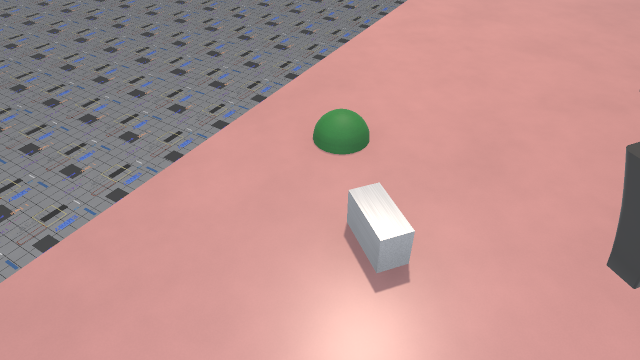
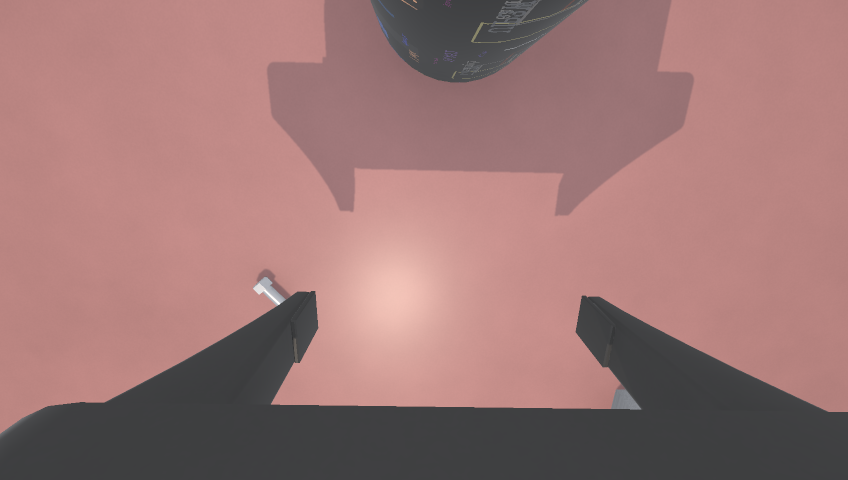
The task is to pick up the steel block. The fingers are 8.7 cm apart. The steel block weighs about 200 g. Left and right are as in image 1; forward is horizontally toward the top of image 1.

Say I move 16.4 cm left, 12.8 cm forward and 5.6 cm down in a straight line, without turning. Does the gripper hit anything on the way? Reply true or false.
true
